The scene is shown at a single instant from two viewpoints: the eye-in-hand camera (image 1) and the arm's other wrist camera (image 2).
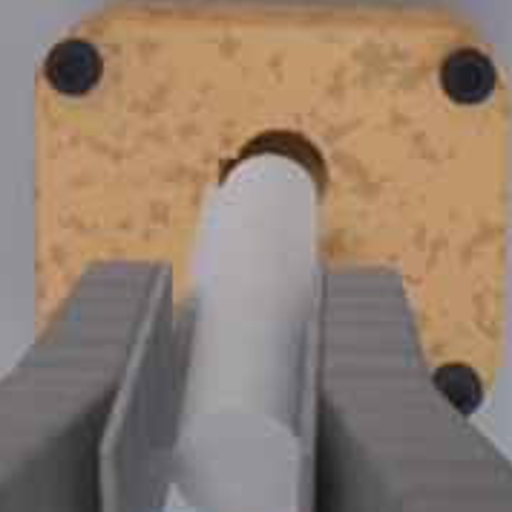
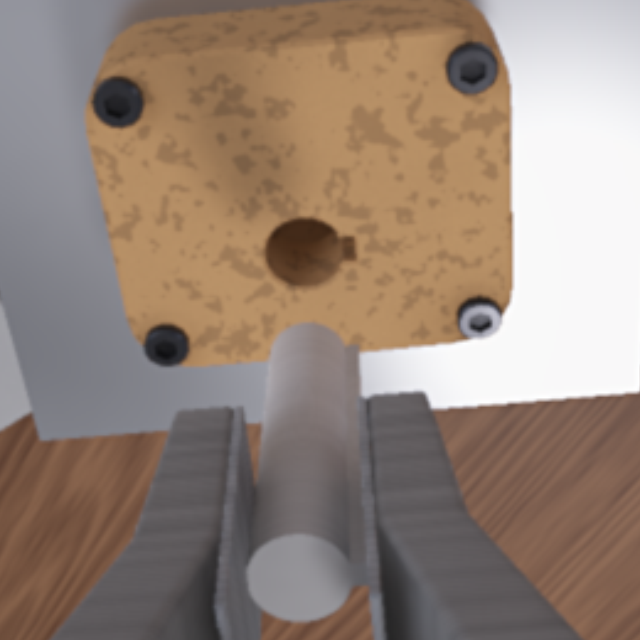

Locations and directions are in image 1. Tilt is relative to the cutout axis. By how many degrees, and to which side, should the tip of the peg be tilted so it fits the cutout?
2° to the right
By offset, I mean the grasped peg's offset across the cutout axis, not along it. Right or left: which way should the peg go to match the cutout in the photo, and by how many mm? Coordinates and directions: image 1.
Right, 0.7 mm
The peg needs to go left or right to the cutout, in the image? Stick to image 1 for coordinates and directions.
Right
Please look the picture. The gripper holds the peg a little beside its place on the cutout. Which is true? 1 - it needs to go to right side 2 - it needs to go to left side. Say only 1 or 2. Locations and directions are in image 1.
1
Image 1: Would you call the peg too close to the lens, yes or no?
Yes
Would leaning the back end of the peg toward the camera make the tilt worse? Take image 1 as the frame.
No
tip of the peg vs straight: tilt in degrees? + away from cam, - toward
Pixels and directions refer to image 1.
-8°
